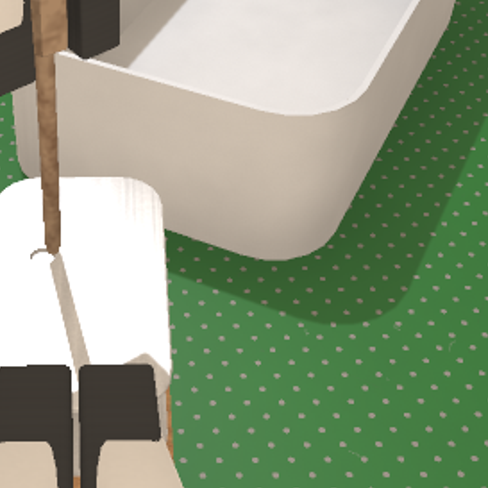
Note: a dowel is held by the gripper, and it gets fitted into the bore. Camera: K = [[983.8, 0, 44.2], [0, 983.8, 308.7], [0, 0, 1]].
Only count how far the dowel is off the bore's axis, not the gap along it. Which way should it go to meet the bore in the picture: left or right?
Left

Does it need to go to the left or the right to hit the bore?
left

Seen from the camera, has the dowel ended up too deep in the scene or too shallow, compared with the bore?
Too deep
